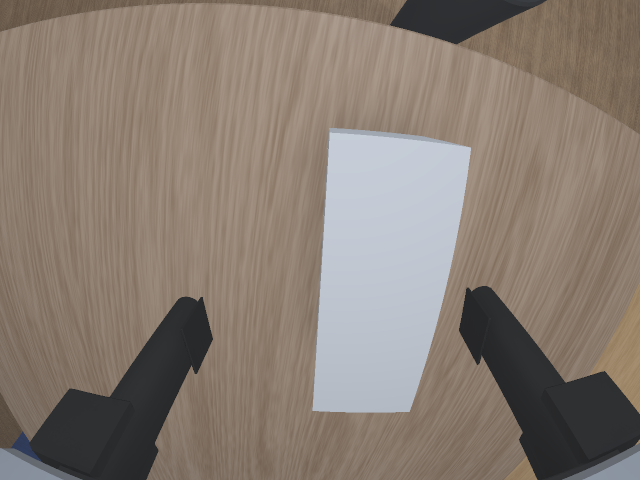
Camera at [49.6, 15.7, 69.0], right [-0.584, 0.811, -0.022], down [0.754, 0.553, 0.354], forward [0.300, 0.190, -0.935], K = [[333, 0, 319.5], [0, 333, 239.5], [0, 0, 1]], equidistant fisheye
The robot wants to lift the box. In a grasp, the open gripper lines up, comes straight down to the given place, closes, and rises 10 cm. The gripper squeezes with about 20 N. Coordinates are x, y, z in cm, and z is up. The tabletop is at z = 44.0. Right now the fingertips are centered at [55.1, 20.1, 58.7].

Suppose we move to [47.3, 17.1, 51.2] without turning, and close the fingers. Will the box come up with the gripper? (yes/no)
no
